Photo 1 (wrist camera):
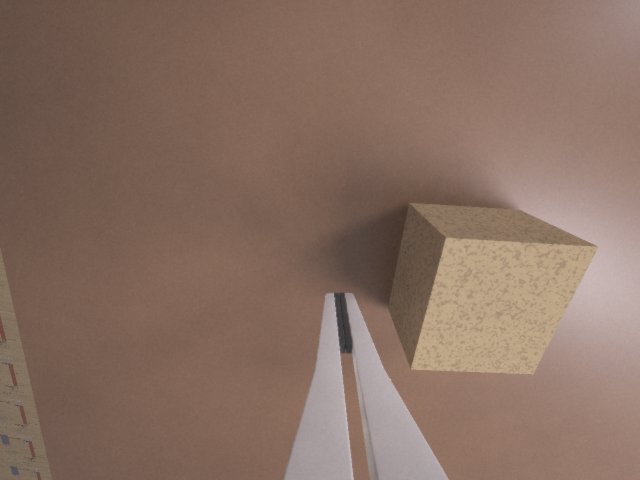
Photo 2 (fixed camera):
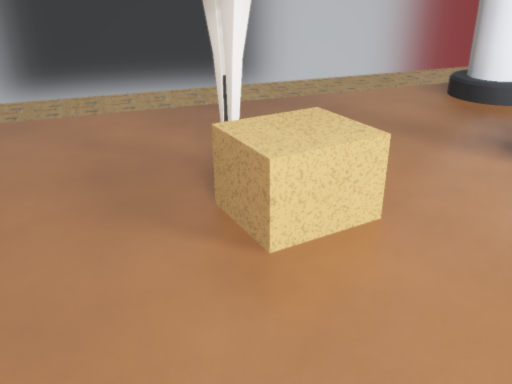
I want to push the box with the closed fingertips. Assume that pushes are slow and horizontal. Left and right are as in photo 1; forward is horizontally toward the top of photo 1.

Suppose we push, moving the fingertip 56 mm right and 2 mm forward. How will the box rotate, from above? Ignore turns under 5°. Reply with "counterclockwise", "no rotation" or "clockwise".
no rotation

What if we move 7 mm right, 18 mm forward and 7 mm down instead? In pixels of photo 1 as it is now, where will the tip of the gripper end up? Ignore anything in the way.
(354, 257)
